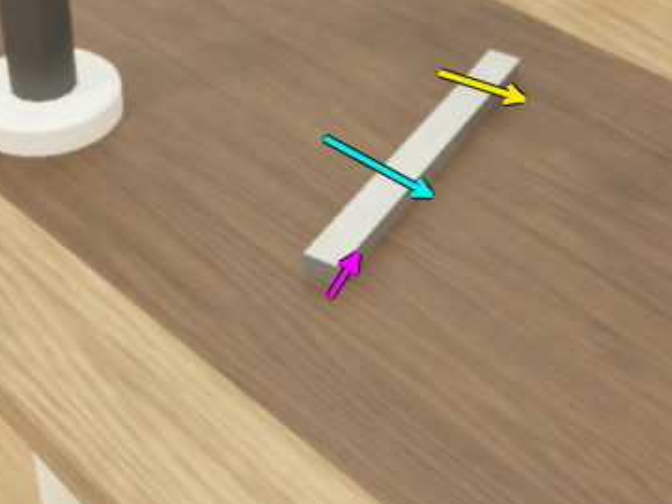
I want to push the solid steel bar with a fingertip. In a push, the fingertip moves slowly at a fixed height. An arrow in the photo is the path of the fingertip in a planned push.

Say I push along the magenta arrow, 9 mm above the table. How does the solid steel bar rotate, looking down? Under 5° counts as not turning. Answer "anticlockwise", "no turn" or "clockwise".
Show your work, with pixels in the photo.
The push goes from (330, 295) to (356, 255).
In the photo, it goes mostly up.
The center of mass is at (424, 154).
The push's line passes through the center of mass.
Pushing up, through the center of mass, slides it with almost no turn.
Answer: no turn
